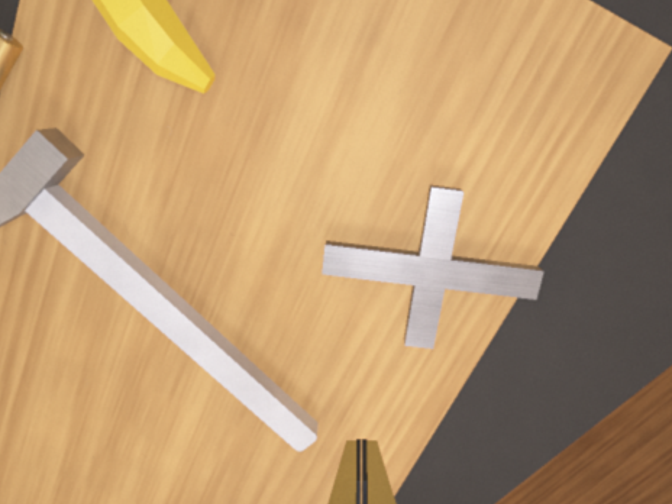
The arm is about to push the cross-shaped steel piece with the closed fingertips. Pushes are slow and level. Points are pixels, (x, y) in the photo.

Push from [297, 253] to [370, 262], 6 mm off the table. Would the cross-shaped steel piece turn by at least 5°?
No

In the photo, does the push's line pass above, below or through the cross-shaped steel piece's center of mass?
Through it

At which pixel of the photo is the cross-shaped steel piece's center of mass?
[431, 270]

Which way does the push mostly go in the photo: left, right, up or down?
right
